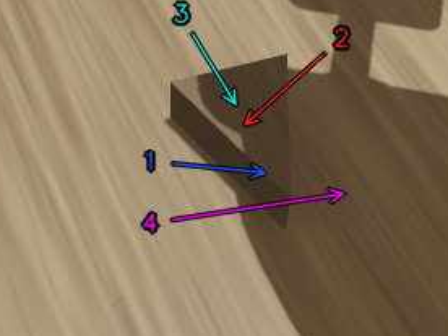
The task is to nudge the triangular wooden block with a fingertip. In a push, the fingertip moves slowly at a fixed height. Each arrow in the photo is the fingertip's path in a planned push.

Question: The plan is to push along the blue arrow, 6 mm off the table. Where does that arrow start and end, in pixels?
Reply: From [173, 163] to [264, 172]

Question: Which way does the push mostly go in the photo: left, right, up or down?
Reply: right

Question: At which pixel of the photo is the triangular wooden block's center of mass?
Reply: [246, 125]

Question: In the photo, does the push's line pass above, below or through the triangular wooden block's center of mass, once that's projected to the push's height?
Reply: Below it

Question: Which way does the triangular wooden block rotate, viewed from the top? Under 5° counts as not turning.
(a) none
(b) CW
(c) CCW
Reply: c
